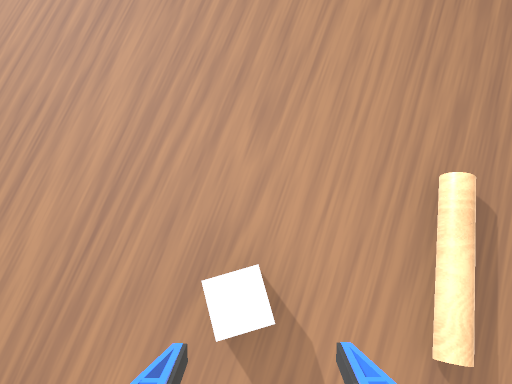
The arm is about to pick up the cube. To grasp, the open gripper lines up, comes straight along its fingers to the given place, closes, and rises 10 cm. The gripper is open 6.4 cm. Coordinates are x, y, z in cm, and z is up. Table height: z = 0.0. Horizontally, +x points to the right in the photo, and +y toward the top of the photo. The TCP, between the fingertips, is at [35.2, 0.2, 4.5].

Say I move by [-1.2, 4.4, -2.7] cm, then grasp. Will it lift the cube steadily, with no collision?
No
